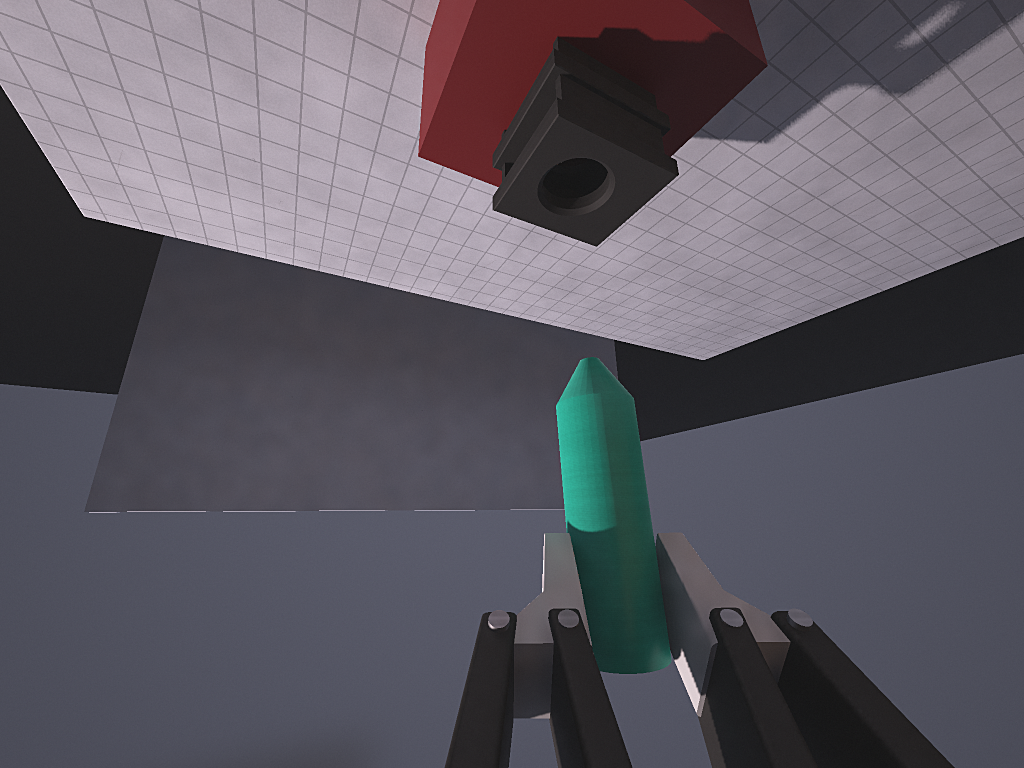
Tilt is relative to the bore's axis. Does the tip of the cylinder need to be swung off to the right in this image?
Yes.
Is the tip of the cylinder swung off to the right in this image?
No.
